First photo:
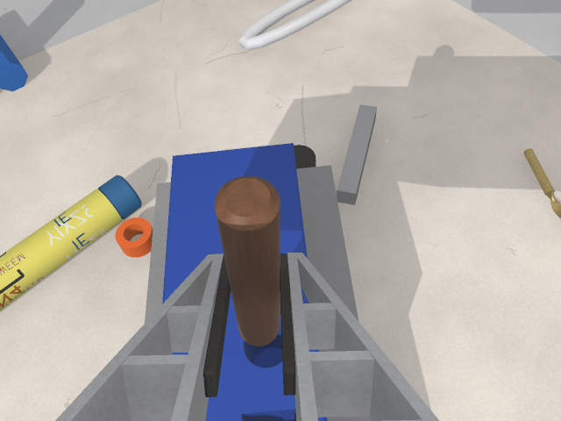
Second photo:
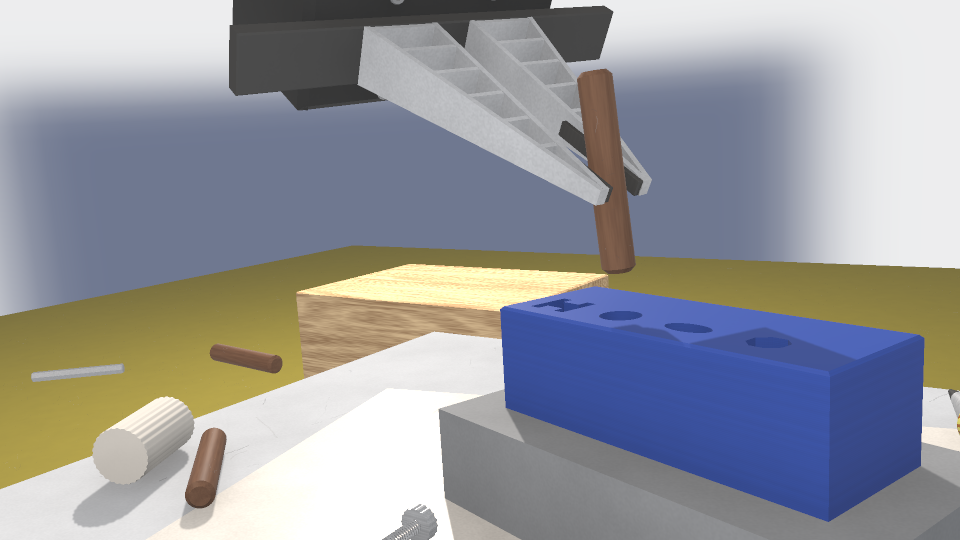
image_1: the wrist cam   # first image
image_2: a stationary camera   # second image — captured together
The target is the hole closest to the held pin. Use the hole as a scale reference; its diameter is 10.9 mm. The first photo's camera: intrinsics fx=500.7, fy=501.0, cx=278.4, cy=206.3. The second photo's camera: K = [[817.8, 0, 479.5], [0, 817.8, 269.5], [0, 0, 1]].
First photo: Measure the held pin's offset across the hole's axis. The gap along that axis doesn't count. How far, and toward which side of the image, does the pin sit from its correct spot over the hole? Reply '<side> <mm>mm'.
left 0.7mm
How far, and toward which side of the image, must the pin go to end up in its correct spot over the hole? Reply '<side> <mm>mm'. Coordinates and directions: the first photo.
right 0.7mm
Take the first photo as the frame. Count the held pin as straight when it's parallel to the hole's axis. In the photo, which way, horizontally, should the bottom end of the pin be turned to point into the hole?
Right
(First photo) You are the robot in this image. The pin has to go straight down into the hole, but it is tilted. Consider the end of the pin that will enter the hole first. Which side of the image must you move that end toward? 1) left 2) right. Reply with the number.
2
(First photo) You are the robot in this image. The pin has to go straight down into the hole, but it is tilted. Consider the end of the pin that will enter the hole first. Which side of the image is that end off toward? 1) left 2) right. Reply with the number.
1
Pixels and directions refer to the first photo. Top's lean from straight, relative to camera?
4° toward the camera.
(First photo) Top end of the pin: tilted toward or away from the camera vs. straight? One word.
toward
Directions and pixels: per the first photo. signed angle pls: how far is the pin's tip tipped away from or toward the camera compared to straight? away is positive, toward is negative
+4°
